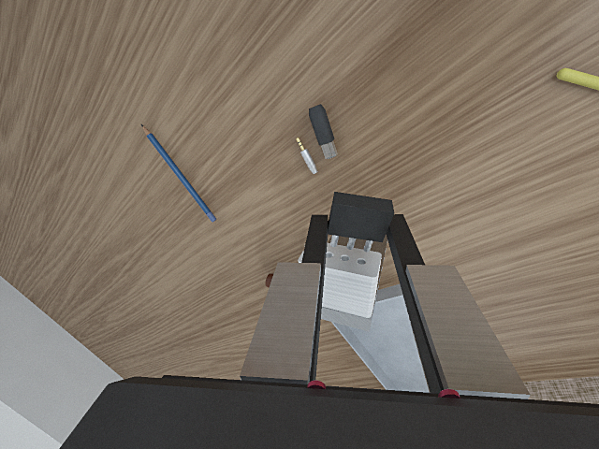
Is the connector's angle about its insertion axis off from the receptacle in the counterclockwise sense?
Yes.
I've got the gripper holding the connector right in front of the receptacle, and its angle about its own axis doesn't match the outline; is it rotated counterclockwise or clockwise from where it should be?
It's rotated 14° counterclockwise from where it should be.
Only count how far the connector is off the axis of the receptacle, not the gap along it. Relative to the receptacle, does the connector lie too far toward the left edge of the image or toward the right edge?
It lies too far toward the right edge.
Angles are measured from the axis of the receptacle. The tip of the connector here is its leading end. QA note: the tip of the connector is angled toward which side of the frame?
Left
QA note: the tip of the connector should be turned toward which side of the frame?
Right
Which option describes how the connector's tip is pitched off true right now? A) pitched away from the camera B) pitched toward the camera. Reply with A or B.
A
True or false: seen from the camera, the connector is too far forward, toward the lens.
False
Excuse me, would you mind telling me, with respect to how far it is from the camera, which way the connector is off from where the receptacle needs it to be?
Too far from the camera
